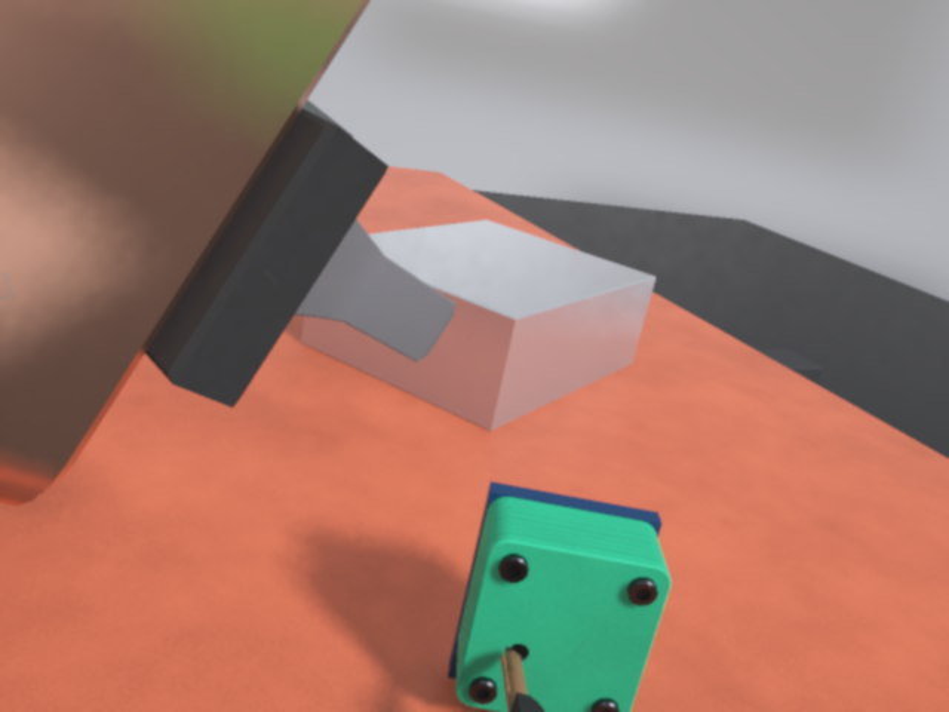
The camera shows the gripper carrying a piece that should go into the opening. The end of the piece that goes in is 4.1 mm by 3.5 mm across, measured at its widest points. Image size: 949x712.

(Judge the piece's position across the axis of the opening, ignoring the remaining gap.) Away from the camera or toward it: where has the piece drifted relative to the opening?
Toward it
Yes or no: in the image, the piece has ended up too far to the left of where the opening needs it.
Yes
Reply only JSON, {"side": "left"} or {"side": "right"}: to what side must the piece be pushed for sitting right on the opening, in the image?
{"side": "right"}
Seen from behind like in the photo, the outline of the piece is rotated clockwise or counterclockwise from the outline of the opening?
clockwise
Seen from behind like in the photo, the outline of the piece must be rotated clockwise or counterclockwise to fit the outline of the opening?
counterclockwise
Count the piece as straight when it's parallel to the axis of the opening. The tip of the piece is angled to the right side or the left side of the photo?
It is angled to the left side.
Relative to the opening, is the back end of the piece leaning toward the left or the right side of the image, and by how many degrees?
Toward the right side, 5 degrees
